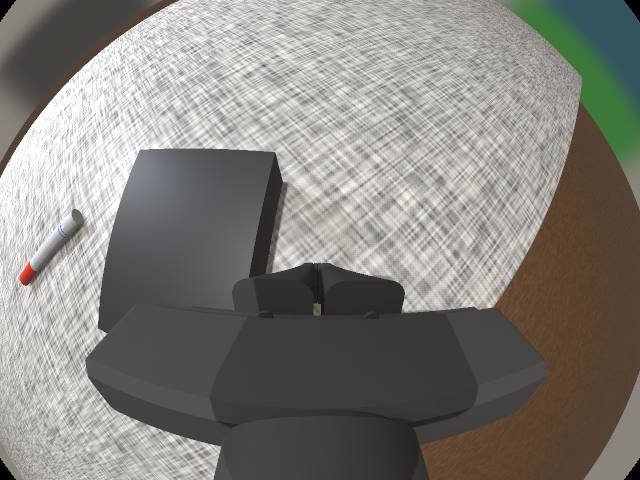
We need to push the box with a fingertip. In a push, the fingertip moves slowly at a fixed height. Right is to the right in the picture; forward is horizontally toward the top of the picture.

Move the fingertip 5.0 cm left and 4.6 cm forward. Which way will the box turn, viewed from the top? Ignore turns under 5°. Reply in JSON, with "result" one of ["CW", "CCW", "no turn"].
{"result": "CCW"}

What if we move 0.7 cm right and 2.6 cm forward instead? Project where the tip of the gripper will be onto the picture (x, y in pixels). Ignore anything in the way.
(330, 224)

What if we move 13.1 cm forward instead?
(318, 88)
